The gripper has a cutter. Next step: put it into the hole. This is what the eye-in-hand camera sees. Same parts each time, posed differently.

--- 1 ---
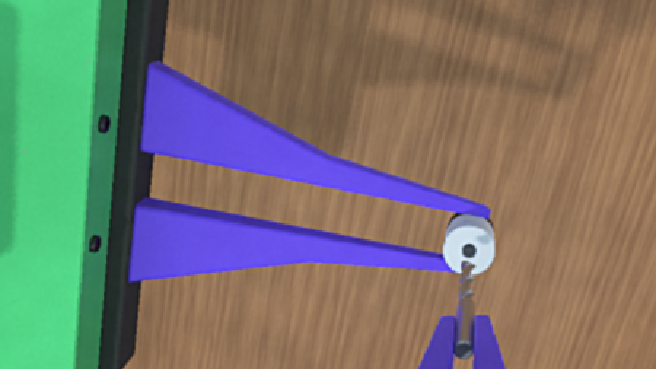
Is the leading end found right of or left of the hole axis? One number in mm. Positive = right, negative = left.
0.0

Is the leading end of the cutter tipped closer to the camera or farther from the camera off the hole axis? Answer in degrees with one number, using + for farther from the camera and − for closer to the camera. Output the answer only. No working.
0.0

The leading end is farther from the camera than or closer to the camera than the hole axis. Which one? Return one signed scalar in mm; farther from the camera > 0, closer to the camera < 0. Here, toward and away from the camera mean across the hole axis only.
0.0

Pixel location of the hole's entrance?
[469, 251]

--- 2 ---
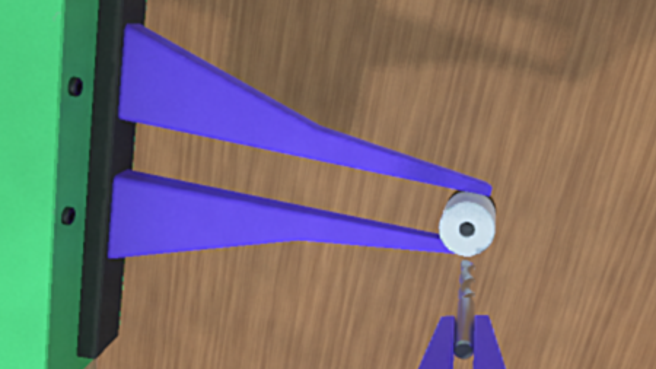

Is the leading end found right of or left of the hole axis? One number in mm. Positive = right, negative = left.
+2.3

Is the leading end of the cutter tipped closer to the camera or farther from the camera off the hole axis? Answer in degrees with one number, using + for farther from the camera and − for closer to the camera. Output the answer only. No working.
+0.5

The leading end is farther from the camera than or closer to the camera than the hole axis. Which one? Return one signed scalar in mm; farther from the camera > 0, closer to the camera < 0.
+9.8

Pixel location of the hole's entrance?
[466, 229]

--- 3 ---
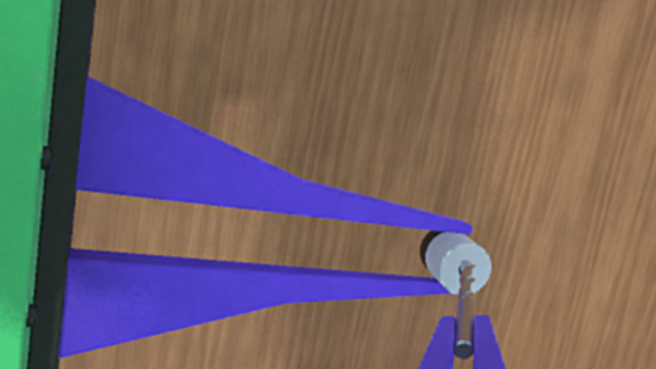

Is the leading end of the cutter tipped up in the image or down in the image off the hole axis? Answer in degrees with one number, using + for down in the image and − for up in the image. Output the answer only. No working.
-0.8

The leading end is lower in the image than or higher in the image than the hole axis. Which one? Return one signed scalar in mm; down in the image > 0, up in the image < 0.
-2.3

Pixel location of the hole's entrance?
[466, 270]

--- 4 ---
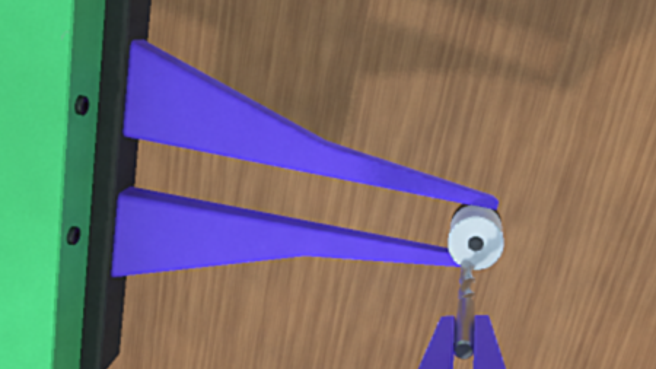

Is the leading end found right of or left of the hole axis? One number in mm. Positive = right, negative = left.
-1.9

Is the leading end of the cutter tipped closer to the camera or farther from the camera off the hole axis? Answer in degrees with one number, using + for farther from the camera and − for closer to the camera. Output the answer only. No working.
0.0

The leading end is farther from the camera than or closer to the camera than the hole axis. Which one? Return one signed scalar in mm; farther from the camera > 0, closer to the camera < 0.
+6.0

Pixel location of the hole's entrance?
[475, 244]

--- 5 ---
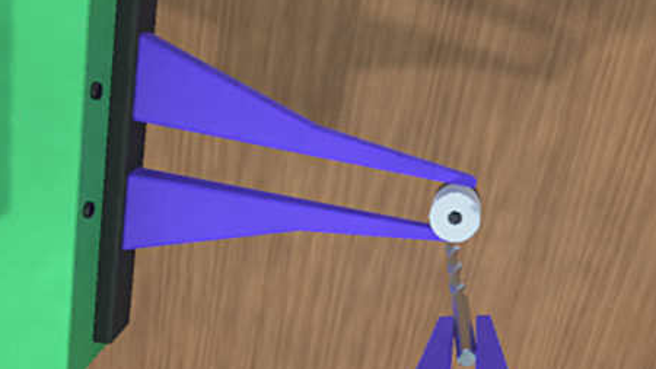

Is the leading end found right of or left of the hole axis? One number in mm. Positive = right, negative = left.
+0.6

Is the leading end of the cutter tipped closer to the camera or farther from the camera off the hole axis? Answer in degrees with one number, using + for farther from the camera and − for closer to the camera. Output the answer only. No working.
-6.8

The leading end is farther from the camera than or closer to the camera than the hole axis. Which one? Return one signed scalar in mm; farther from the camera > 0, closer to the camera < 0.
+2.9

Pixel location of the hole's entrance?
[455, 218]

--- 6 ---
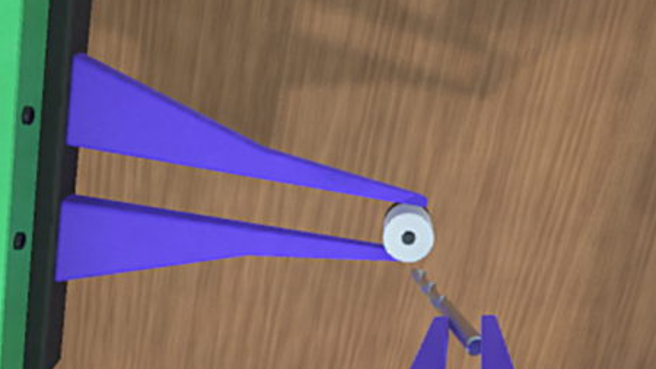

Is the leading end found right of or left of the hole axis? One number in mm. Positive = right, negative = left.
+1.9

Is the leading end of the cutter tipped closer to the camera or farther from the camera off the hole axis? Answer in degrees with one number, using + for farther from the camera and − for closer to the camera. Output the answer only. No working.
+0.9

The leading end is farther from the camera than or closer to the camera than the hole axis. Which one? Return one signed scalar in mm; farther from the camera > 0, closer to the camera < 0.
+4.5

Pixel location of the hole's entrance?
[408, 238]
